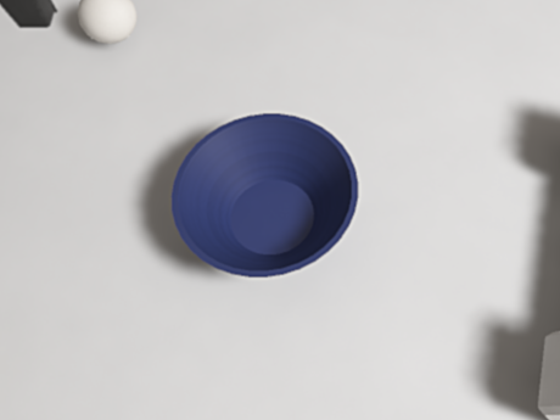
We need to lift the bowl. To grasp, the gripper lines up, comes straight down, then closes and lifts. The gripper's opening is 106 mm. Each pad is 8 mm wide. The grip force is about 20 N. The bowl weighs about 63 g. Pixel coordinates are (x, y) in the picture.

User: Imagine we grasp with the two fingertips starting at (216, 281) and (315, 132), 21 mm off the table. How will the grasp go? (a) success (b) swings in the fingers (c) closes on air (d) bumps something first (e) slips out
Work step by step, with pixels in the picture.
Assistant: Way in: clear.
The fingers overlap it by 15 mm from their tips.
Width at the pads: 98 mm
Once gripped, the pads press on it head-on.
Weight: about 63 g
Center of mass: (269, 206), 1 mm horizontally from the middle of where it's gripped
The pads can hold that.
Answer: a
